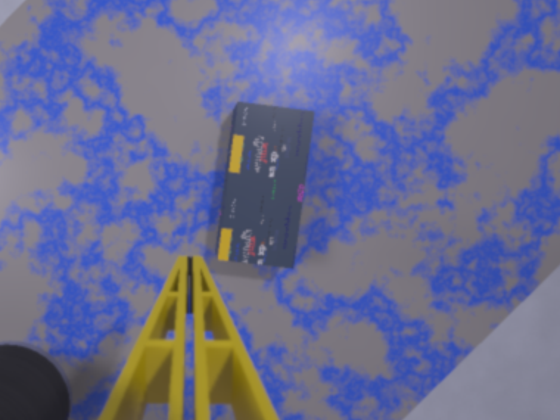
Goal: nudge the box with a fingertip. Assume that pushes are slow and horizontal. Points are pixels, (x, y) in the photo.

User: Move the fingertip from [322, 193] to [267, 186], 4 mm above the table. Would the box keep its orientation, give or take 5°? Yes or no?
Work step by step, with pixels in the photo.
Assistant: In the photo, it goes mostly left.
The center of mass is at [262, 185].
The push's line passes through the center of mass.
Pushing left, through the center of mass, slides it with almost no turn.
Answer: Yes
